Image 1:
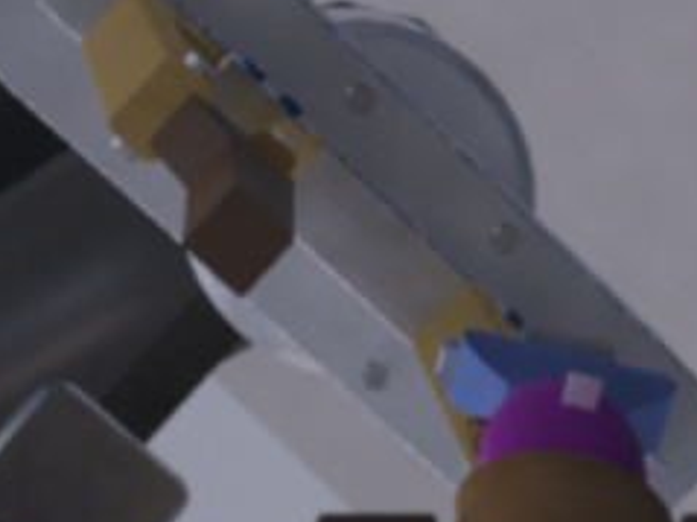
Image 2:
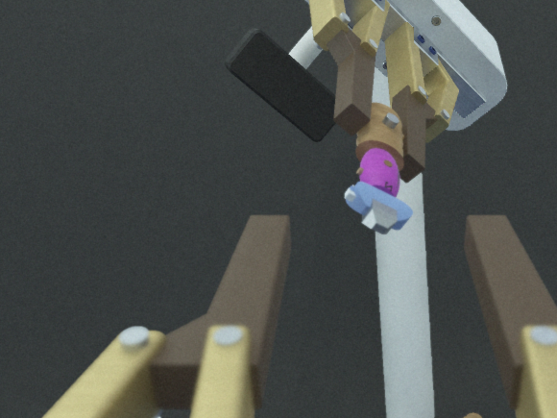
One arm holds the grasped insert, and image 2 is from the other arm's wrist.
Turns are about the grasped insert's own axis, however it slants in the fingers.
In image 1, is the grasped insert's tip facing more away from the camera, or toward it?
away
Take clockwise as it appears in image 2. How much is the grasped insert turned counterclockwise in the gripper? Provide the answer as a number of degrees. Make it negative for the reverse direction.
14
